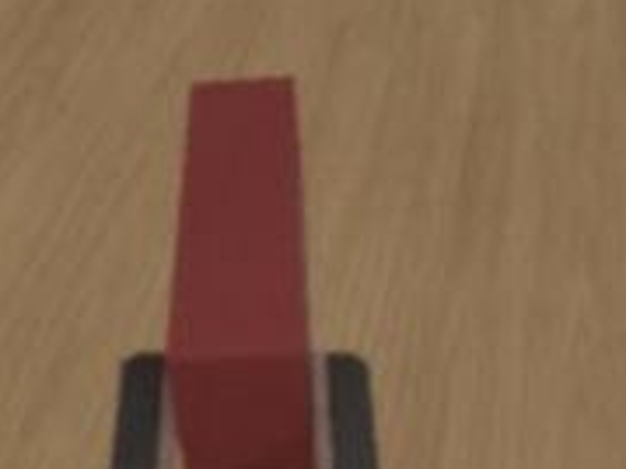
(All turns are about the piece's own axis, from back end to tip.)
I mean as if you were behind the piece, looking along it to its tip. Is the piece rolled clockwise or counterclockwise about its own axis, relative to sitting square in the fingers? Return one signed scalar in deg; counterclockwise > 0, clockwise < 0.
5

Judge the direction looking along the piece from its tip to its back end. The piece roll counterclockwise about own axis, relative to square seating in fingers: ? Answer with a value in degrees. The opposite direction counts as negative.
-5
